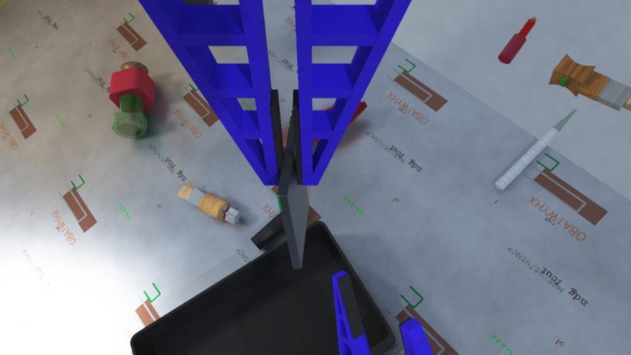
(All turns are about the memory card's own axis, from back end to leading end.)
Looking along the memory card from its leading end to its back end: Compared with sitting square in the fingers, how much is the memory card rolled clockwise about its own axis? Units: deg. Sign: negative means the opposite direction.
-5

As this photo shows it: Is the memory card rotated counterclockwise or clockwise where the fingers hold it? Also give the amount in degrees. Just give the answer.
clockwise, 5°

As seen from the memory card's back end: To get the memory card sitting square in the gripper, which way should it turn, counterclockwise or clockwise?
counterclockwise

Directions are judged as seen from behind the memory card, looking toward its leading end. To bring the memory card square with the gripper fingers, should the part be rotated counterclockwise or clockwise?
counterclockwise
